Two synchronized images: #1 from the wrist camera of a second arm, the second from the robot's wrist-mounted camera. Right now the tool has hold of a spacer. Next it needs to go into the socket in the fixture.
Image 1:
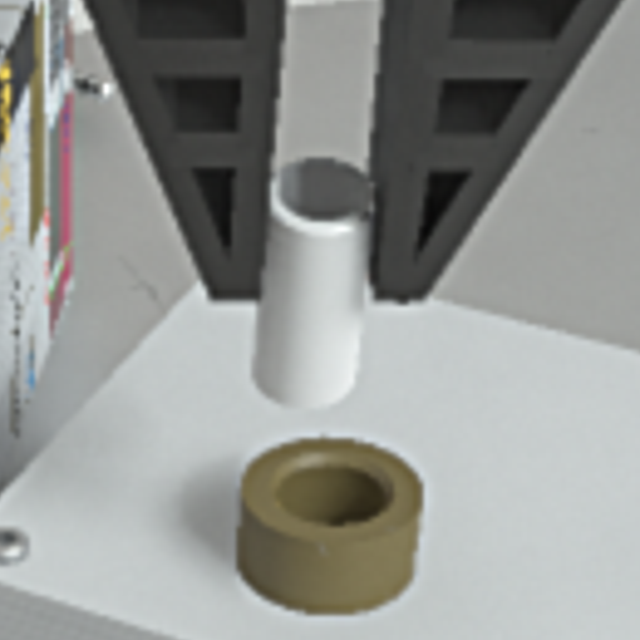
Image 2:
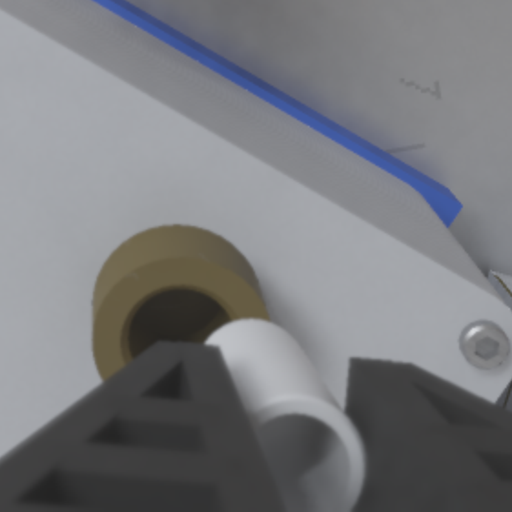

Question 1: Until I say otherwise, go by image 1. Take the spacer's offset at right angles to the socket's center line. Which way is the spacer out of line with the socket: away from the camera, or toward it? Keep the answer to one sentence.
It is out of line toward the camera.
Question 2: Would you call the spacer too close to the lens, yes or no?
Yes
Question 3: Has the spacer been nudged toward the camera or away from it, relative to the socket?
Toward it
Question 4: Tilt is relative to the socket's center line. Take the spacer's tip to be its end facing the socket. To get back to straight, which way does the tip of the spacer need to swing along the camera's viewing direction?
Toward the camera
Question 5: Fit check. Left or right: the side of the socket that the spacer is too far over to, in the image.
Left
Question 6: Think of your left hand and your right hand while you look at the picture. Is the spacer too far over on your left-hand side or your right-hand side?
It's too far over on the left-hand side.
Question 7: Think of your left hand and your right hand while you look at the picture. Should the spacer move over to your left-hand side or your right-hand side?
It should move over to the right-hand side.
